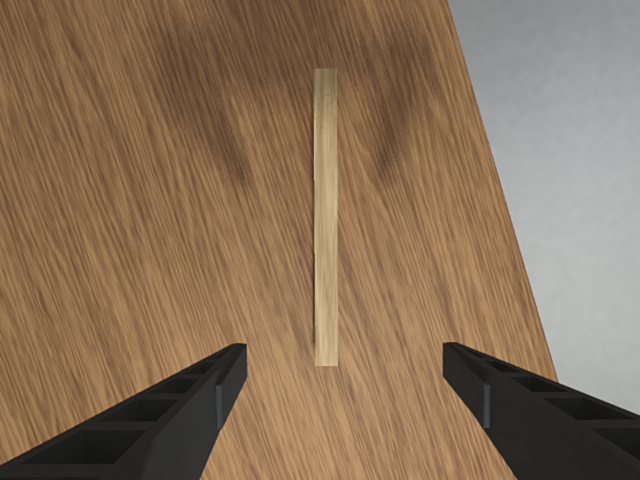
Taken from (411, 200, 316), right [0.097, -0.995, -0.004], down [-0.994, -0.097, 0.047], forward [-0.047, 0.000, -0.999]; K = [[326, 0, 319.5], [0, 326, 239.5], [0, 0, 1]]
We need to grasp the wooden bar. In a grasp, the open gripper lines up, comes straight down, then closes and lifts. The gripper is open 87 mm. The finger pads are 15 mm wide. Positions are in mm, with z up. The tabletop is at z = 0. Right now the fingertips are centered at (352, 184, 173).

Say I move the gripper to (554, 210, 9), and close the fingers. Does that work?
No

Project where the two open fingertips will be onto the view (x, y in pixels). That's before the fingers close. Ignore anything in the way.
(279, 69) and (373, 68)
